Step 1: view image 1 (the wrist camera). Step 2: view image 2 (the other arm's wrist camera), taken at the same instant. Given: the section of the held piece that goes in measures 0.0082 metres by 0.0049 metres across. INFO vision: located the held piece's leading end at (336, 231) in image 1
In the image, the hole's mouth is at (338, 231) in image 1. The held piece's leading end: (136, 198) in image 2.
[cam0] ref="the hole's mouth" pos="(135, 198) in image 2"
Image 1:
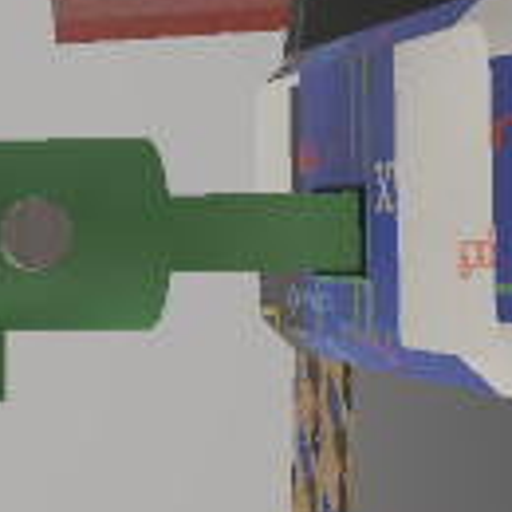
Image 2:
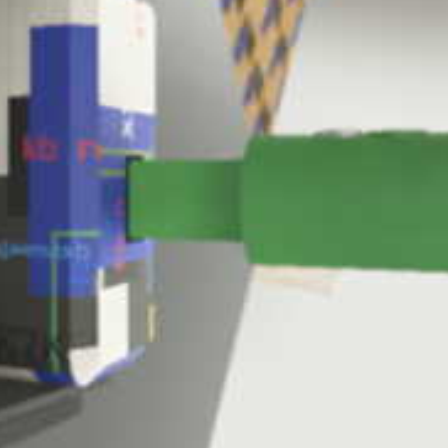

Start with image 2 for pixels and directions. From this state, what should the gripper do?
It's lined up and straight, so guide it straight in.
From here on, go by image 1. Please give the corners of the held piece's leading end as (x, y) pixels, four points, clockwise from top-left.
(313, 197), (358, 193), (360, 267), (315, 265)
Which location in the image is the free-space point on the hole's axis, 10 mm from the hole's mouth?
(182, 233)
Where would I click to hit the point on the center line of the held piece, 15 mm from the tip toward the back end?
(103, 234)
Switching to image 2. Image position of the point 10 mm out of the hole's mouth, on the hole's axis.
(229, 199)
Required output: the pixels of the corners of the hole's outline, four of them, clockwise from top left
(126, 154), (143, 155), (143, 240), (126, 244)
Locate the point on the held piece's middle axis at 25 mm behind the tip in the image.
(389, 201)
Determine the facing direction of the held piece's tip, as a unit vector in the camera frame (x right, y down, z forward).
[-0.90, 0.00, 0.45]
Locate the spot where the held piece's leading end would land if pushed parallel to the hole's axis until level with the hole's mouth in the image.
(135, 198)
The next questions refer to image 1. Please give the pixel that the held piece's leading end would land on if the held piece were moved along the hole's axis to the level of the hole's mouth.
(338, 231)
